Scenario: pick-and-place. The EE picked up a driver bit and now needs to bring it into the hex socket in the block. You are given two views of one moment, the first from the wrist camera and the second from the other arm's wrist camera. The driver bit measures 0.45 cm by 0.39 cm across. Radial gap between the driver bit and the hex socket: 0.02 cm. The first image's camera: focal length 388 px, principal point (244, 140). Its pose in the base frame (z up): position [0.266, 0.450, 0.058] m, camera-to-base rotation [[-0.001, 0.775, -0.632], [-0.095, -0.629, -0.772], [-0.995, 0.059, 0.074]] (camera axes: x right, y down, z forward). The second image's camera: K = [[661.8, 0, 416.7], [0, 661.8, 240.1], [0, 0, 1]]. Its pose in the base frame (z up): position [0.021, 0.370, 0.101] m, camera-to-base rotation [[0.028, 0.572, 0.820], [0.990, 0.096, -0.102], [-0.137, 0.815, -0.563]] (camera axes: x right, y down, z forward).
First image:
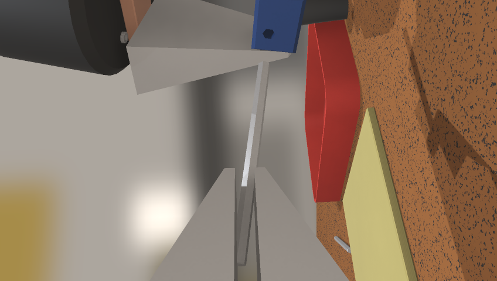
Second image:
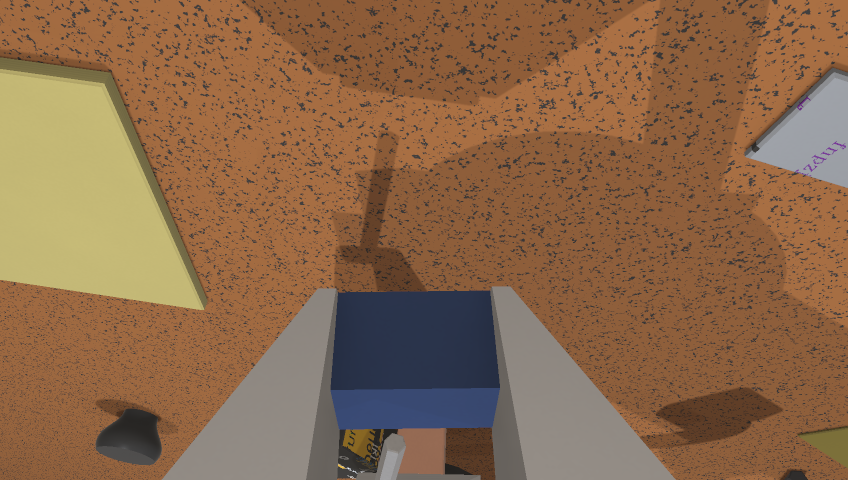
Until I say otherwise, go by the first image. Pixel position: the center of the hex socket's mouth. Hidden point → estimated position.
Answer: (268, 34)

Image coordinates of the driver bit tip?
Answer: (264, 64)

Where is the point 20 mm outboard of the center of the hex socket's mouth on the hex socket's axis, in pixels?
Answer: (265, 67)

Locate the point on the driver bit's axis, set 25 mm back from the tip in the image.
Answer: (257, 121)

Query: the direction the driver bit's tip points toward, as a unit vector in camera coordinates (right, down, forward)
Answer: [0.13, -0.86, 0.49]

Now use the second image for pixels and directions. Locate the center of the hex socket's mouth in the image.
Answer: (393, 398)

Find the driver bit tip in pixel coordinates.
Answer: (395, 442)

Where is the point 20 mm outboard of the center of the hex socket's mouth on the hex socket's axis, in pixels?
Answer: (396, 443)

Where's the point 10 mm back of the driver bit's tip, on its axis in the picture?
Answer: (389, 462)

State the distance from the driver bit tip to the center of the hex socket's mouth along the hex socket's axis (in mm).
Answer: 18.2

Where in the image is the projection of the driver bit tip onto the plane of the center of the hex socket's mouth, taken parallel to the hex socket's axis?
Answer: (392, 401)

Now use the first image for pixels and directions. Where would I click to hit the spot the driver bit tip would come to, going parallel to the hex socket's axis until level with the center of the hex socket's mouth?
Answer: (267, 34)

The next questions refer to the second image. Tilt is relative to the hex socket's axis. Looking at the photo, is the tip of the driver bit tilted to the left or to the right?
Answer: To the right.

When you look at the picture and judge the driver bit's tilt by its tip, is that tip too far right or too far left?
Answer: The tip is too far right.

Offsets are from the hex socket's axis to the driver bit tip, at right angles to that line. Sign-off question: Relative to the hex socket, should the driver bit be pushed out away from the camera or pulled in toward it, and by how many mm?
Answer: Out away from the camera, 0.6 mm

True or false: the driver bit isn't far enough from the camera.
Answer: True

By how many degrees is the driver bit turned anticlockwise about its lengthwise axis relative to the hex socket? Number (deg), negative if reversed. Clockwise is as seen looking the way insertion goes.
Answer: -15

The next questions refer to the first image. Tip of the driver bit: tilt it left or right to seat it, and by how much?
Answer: Left by 2°
